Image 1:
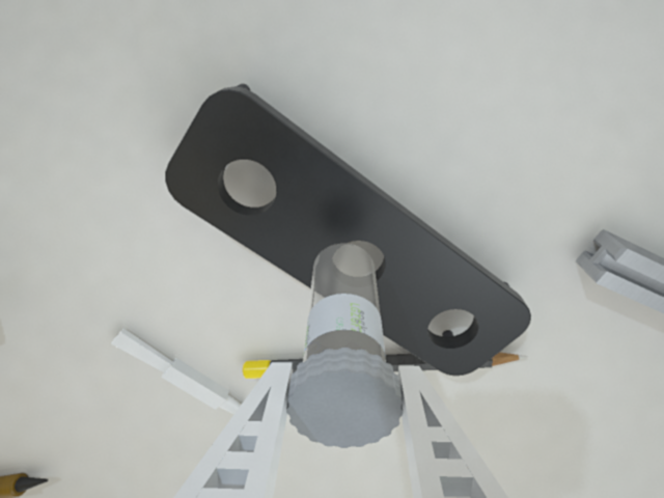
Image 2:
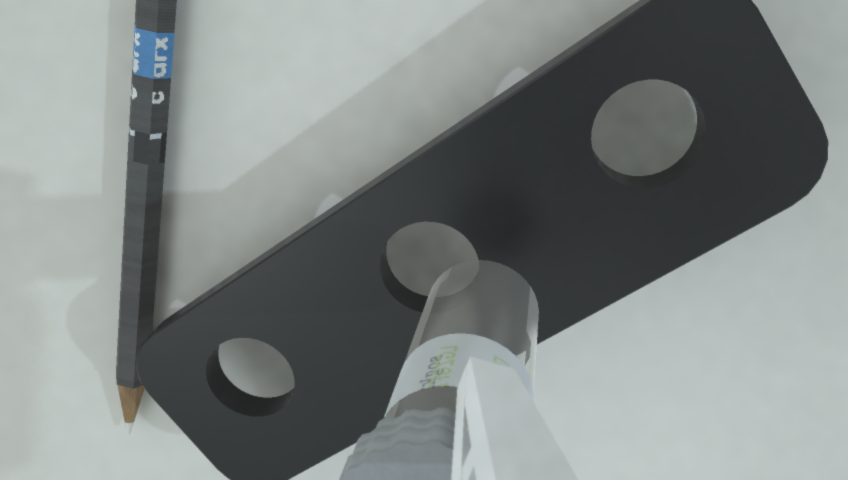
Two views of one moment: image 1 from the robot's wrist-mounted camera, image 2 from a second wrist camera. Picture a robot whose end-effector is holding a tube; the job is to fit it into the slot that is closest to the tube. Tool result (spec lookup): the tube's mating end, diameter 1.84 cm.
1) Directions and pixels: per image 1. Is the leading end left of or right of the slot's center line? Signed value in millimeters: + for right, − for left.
-4.8
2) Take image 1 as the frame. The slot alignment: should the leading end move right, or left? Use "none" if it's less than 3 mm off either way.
right
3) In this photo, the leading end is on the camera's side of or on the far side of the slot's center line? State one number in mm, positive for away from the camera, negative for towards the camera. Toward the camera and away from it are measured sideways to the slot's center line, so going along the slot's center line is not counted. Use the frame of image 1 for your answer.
-10.2
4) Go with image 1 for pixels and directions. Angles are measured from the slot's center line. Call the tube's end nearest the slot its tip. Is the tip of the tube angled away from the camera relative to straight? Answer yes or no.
no
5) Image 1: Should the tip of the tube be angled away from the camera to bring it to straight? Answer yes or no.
yes
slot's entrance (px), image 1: [358, 264]
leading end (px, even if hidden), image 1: [343, 267]
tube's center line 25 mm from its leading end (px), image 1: [344, 322]
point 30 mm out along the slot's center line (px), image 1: [360, 316]
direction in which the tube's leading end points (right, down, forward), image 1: [0.02, -0.51, 0.86]
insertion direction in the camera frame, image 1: [0.04, -0.47, 0.88]
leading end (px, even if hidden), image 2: [482, 308]
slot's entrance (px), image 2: [429, 268]
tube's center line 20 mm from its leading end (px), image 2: [469, 372]
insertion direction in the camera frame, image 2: [0.12, -0.37, 0.92]
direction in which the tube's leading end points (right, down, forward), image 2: [0.16, -0.37, 0.91]
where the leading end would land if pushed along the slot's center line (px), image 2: [488, 262]
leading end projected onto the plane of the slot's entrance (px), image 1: [344, 239]
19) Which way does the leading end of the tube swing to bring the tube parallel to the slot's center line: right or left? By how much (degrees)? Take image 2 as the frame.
left, 3°
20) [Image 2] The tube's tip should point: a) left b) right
a
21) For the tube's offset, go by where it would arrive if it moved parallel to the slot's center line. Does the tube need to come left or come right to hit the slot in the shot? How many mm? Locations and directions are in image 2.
Left, 10.7 mm
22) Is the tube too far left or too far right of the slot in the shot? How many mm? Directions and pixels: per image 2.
Right, 10.7 mm
